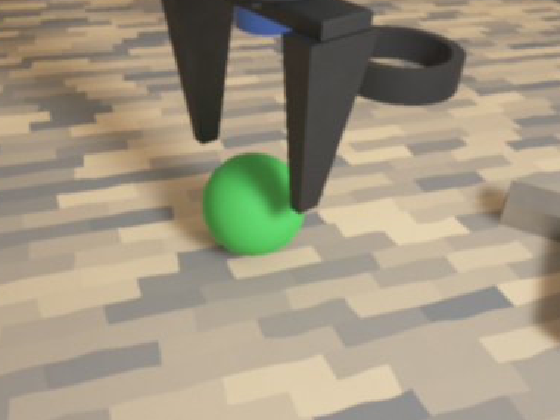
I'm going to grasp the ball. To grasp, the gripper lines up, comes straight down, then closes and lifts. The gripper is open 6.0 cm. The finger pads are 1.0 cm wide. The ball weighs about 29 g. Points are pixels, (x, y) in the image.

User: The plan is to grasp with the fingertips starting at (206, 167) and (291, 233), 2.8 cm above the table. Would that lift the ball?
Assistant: Yes.
